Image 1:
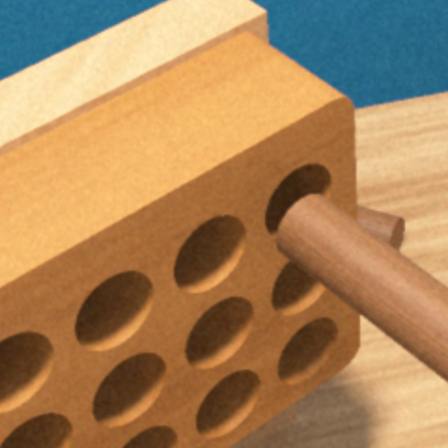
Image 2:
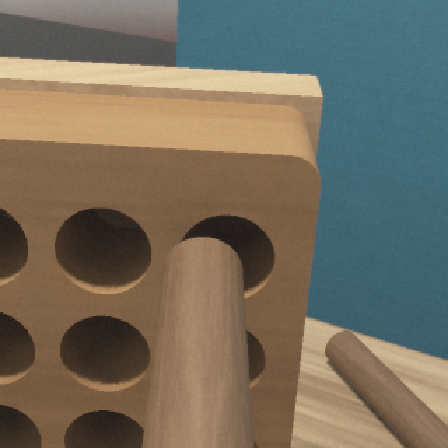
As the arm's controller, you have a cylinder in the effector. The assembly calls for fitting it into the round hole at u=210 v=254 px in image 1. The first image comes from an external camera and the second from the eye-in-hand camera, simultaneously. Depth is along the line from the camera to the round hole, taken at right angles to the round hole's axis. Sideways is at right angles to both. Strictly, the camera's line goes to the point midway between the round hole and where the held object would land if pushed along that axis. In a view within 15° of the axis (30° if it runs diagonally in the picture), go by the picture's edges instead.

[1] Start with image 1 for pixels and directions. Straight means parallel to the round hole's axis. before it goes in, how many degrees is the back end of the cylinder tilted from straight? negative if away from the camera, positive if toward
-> -3°
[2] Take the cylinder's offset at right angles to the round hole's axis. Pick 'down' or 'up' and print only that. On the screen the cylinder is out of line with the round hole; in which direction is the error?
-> up
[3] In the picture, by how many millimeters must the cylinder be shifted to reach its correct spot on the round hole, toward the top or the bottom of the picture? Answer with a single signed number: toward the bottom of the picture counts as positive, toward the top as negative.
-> +16.7 mm
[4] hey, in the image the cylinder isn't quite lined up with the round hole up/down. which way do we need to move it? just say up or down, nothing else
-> down
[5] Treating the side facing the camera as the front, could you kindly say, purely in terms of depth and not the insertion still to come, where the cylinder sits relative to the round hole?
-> Behind it
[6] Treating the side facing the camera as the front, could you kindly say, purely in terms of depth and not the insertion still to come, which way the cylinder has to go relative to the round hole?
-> Toward the front
